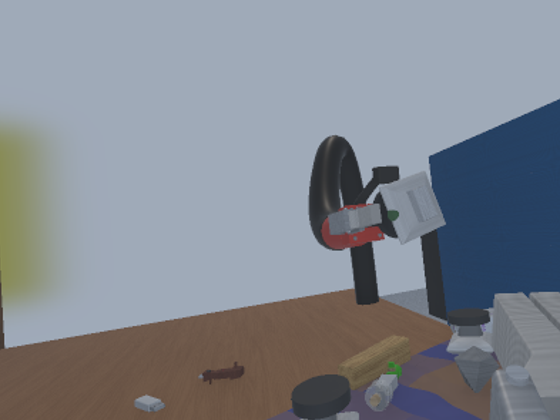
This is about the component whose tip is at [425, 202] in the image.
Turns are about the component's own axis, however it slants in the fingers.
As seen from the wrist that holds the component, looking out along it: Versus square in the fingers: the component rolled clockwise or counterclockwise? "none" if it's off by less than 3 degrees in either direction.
Clockwise

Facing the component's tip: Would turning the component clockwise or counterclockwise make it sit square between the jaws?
Clockwise

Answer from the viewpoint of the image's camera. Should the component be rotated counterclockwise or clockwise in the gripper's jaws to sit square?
Clockwise

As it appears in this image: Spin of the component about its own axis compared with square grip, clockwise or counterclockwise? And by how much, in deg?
15 degrees counterclockwise
